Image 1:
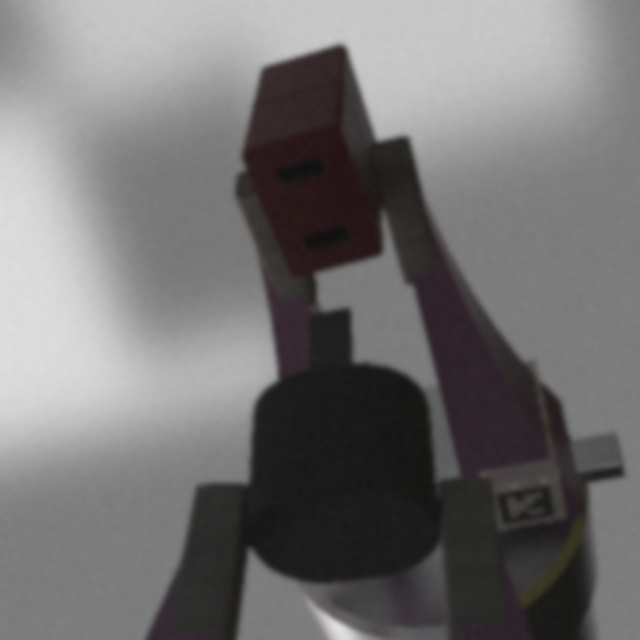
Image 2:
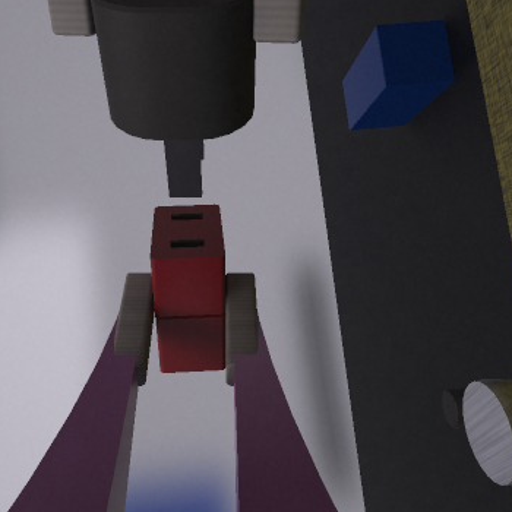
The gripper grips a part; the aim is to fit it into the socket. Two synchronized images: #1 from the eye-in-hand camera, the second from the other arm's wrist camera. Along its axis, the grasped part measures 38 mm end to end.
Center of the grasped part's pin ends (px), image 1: [341, 339]
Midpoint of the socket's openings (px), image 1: [314, 205]
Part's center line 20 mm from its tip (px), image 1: [343, 438]
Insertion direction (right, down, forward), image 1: [-0.02, -0.66, 0.75]
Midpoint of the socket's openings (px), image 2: [187, 229]
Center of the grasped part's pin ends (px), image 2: [187, 177]
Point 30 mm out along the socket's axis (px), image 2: [181, 109]
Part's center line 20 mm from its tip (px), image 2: [181, 86]
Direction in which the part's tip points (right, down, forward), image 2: [0.02, 0.75, 0.66]
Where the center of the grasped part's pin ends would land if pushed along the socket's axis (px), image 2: [191, 260]
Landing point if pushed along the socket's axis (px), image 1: [344, 271]
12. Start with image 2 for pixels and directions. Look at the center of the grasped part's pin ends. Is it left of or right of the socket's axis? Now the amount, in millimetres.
0.6 mm right
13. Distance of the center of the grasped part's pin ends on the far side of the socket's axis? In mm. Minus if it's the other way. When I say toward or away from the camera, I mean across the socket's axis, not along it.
-13.5
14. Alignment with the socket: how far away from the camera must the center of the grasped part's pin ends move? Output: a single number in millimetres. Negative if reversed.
13.5
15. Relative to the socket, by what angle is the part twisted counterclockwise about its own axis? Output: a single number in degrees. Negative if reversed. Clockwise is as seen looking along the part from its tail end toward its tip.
-4
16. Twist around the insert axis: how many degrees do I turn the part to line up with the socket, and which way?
4°, counterclockwise
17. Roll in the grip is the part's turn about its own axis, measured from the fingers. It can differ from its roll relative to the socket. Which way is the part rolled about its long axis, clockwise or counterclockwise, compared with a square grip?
Counterclockwise
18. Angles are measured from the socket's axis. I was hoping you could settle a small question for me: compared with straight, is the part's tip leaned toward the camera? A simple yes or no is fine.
No
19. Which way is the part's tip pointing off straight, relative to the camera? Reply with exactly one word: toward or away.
away
